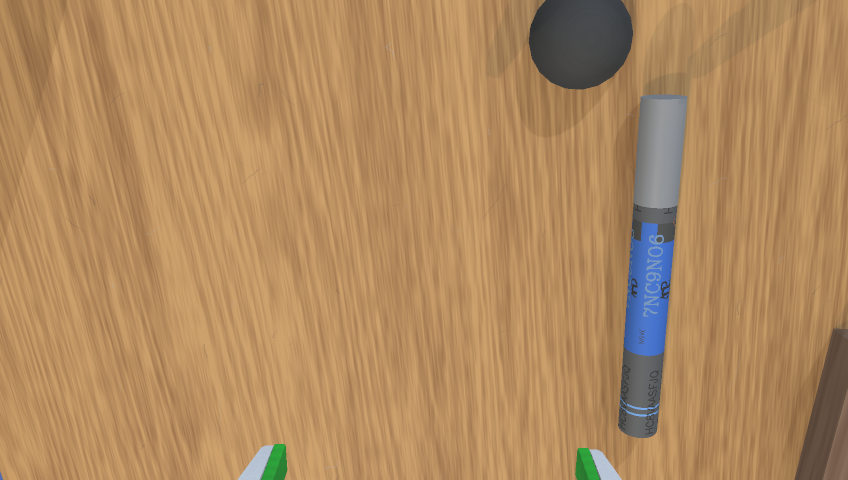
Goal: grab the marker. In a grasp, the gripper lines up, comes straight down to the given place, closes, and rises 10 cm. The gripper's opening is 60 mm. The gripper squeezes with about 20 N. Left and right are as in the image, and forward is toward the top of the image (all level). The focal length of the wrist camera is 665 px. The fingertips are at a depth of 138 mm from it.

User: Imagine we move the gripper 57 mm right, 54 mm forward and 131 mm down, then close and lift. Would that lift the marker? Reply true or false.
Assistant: false

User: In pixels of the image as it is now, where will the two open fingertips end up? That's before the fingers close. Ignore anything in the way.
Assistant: (507, 113) and (670, 115)

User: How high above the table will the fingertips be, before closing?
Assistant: 8 mm

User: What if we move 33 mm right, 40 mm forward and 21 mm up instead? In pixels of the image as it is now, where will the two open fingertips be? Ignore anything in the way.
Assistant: (448, 325) and (828, 329)

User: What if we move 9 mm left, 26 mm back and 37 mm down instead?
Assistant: (288, 454) and (508, 457)

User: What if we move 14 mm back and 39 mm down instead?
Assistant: (321, 408) and (542, 411)

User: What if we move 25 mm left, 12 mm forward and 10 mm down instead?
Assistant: (179, 382) and (455, 385)
